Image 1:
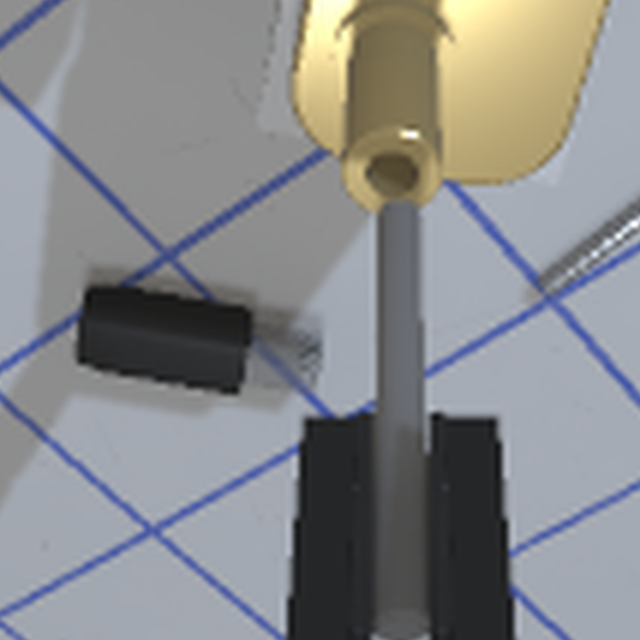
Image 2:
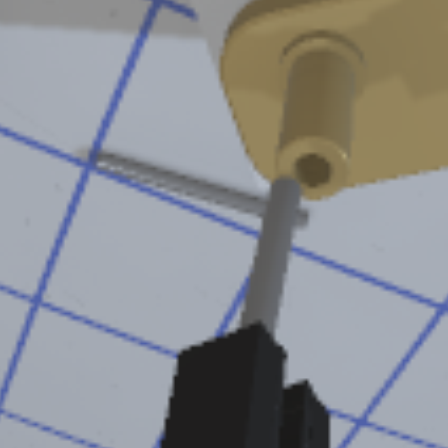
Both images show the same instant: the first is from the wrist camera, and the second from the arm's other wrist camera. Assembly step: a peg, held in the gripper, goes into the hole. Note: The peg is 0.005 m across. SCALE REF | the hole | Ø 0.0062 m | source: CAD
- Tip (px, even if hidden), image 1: (399, 212)
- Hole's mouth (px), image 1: (392, 174)
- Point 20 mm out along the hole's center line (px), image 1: (391, 274)
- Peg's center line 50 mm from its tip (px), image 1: (400, 534)
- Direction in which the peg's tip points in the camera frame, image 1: [0.00, -0.57, 0.82]
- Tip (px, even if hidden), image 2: (286, 187)
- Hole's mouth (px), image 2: (312, 170)
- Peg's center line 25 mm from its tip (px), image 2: (263, 295)
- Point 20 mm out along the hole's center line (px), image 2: (304, 251)
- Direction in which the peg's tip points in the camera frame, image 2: [0.06, -0.61, 0.79]
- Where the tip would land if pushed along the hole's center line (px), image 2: (286, 186)
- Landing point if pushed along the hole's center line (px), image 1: (399, 211)
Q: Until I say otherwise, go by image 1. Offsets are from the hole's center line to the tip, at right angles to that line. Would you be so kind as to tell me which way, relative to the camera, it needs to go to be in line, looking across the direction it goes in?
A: Toward the camera
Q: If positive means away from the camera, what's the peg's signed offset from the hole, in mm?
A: +5 mm
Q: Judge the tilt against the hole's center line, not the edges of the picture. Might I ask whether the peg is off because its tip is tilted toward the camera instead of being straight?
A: Yes
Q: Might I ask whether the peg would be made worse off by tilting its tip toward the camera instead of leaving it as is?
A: Yes
